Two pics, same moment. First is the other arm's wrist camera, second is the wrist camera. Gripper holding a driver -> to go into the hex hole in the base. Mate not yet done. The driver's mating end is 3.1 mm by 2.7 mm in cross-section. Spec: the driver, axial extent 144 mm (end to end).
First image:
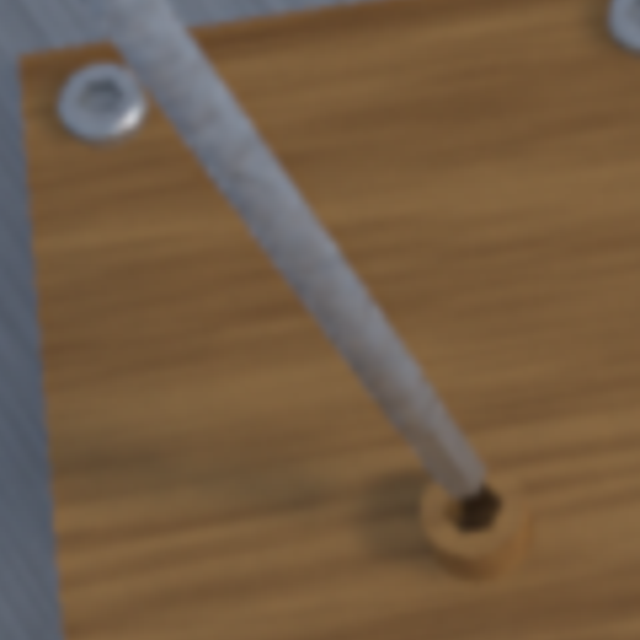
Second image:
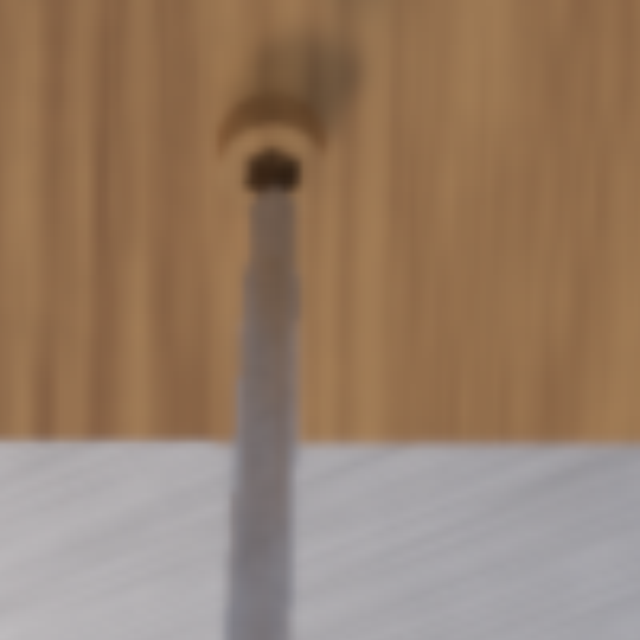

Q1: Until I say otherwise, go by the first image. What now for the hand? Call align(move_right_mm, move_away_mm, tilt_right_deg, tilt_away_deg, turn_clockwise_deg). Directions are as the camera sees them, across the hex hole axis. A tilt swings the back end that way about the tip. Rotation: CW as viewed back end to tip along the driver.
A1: align(0.1, 0.0, 8, 1, 0)
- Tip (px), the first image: x=462, y=477
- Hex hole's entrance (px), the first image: x=473, y=508
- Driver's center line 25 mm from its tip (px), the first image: x=338, y=301
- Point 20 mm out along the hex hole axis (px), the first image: x=426, y=354
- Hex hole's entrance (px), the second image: x=272, y=173
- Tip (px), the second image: x=274, y=210
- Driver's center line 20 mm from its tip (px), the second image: x=268, y=360
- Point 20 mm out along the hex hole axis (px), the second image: x=280, y=365
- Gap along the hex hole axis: 4.2 mm
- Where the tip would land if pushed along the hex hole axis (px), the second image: x=273, y=173
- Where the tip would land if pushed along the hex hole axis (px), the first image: x=472, y=507
